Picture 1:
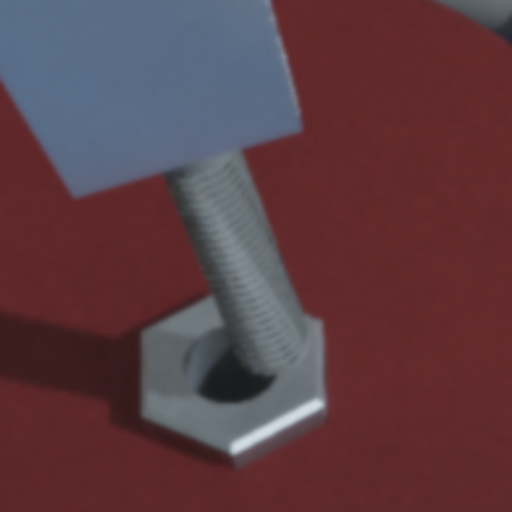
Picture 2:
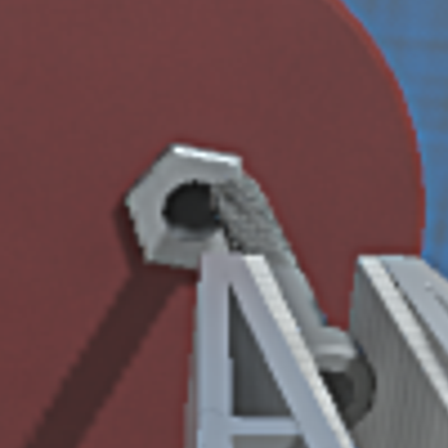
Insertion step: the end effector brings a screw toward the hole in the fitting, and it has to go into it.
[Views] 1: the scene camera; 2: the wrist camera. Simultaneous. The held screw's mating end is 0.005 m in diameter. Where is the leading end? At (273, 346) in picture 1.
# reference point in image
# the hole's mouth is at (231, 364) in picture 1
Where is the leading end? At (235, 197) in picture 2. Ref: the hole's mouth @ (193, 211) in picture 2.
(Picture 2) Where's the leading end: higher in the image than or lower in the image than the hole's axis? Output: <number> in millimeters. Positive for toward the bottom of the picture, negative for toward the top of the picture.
-2.5
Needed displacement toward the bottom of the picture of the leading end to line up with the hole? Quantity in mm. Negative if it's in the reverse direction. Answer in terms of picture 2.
2.5
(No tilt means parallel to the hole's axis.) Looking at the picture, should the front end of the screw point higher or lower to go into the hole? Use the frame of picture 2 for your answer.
lower
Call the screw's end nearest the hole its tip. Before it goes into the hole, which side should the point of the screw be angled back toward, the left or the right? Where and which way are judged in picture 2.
It should be angled back toward the left.
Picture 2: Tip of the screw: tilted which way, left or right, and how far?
3° to the right
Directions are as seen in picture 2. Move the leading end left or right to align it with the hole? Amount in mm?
left, 2.9 mm
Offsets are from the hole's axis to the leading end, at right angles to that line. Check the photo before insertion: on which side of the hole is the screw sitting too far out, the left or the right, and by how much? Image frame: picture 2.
The right, 2.9 mm
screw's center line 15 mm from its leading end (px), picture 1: (217, 201)
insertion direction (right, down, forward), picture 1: [-0.01, 0.61, 0.80]
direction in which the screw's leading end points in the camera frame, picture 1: [0.15, 0.60, 0.78]
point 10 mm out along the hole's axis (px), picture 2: (216, 238)
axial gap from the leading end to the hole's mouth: 4.9 mm
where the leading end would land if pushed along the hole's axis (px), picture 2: (223, 185)
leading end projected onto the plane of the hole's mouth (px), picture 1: (279, 390)
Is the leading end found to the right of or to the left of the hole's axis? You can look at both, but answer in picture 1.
right
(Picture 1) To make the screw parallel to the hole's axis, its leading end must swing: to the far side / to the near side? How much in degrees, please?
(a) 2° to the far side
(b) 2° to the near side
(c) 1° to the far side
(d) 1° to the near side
a
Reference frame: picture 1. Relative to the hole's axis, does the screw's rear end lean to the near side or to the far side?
far side
